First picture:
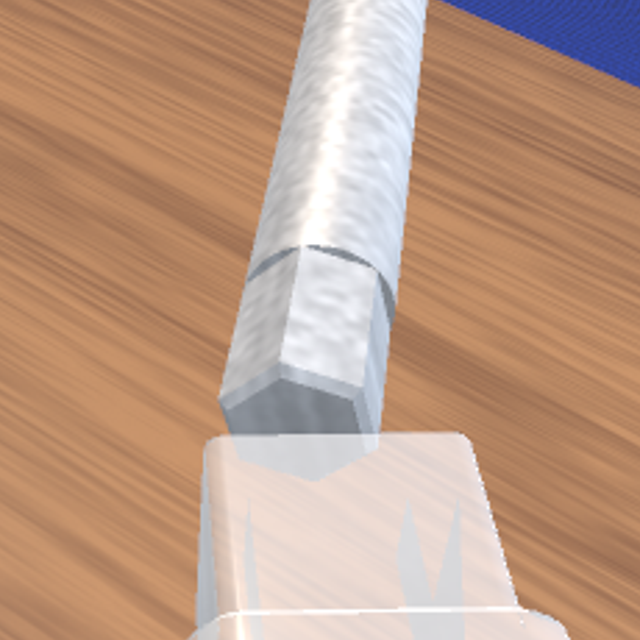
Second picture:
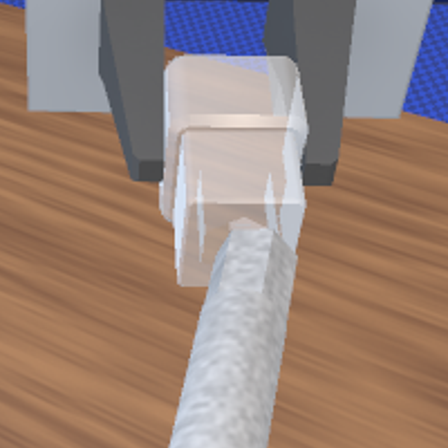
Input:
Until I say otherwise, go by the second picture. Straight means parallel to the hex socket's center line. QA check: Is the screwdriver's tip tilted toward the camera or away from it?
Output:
The tip is tilted 5° away from the camera.
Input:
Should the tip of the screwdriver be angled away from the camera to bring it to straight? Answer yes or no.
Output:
no
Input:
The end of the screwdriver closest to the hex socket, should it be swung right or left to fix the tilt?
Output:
It should be swung left.
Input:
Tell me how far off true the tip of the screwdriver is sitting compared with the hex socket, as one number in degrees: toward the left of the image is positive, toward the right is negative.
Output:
-12°
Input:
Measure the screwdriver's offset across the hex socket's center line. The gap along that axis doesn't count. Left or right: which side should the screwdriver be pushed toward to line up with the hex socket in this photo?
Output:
left
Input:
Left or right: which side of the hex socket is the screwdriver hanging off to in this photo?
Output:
right
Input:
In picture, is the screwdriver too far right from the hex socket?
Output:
Yes
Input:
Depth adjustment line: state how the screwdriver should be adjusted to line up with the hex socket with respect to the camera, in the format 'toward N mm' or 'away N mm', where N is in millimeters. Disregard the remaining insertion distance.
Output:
away 2.8 mm
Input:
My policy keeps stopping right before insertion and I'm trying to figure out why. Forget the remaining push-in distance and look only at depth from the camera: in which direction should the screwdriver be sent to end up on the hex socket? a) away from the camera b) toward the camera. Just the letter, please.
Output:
a
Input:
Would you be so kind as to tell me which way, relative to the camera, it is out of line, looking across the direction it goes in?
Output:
Toward the camera
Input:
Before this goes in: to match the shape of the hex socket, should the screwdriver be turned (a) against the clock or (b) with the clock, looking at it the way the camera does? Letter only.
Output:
a
